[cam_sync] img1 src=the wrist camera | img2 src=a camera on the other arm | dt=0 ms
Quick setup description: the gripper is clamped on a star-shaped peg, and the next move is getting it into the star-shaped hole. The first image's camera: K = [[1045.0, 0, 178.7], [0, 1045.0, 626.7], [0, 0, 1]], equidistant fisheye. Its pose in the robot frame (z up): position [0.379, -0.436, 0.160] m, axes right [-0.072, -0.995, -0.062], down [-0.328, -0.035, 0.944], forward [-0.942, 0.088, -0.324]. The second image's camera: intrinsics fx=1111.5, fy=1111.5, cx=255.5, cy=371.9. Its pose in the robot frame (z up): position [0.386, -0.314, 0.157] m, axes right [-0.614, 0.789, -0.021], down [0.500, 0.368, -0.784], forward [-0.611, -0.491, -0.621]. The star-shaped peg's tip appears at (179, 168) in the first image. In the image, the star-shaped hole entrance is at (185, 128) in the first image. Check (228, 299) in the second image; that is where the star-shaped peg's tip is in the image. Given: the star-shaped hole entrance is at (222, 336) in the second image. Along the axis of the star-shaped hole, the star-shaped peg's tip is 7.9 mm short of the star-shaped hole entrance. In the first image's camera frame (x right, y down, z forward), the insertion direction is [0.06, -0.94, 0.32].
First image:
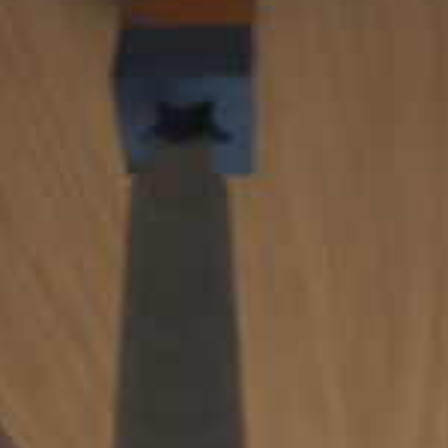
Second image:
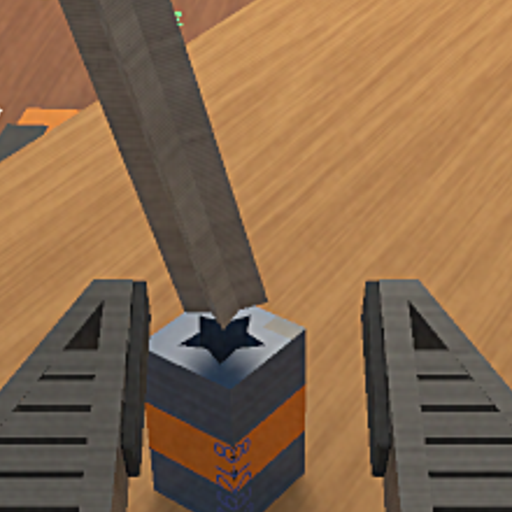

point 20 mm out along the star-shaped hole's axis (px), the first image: (177, 220)
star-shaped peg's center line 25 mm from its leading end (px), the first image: (179, 261)
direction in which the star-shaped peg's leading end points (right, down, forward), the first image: [0.00, -0.83, 0.56]
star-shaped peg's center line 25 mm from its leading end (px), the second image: (189, 190)
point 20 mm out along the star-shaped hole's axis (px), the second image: (218, 242)
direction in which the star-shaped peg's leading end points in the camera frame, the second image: [0.24, 0.66, 0.71]
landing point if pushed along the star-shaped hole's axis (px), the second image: (229, 334)
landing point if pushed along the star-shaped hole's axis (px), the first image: (182, 134)
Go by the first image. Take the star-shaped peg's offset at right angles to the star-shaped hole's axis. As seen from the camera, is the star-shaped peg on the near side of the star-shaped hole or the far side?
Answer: far
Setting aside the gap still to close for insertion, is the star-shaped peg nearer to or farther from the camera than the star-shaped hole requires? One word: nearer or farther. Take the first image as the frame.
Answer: farther
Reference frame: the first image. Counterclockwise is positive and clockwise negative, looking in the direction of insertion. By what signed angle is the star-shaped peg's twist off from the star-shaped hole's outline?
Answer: -3.7°
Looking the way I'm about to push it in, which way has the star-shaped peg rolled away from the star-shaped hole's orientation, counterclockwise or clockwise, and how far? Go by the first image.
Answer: Clockwise, 3.7°.
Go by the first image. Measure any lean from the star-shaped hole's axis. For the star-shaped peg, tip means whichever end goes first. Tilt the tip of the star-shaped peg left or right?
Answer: Right
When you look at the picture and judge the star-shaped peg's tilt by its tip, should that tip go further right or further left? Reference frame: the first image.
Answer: The tip should go further right.
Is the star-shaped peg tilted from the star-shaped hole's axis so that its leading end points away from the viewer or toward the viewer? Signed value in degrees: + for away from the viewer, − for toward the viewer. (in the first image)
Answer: +15.1
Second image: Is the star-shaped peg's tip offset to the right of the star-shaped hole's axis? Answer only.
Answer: yes
